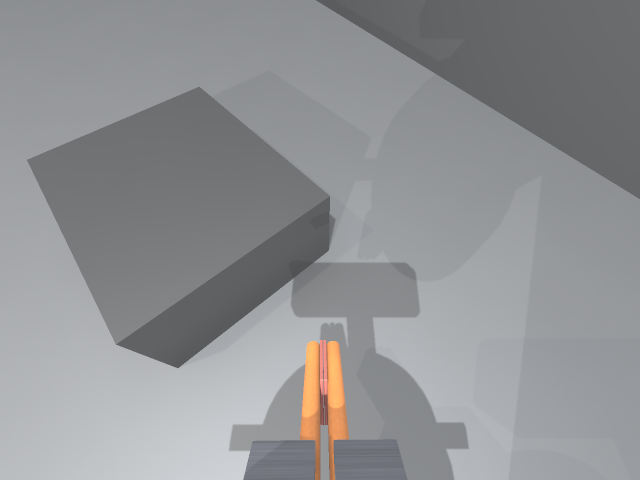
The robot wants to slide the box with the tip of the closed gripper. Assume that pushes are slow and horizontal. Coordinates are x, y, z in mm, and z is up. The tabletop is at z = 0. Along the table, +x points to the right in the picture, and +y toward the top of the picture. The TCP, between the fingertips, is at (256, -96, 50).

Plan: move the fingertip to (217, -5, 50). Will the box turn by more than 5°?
Yes

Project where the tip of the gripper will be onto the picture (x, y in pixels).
(255, 193)

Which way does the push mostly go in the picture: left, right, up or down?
up

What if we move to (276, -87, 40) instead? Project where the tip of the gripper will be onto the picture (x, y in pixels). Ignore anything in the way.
(368, 343)

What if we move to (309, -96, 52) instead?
(453, 358)

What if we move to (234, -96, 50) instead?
(270, 359)
